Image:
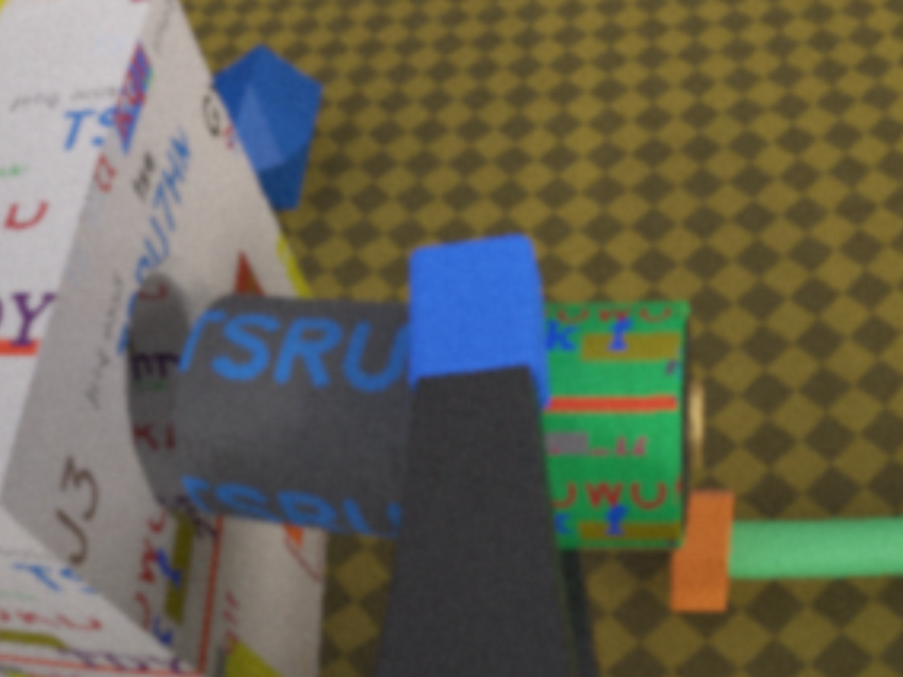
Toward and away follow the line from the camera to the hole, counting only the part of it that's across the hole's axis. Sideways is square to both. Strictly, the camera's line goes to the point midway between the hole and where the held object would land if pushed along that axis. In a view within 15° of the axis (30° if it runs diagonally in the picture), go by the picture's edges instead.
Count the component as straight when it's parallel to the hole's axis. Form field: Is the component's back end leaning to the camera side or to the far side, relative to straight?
The back end leans 6° to the camera side.
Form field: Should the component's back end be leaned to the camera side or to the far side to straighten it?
The back end should be leaned 6° to the far side.
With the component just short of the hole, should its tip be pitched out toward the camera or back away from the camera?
Out toward the camera
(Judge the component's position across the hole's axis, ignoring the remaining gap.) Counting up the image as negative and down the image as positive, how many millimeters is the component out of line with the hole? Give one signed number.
+1.7 mm
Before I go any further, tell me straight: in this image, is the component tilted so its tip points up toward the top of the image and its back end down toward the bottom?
Yes
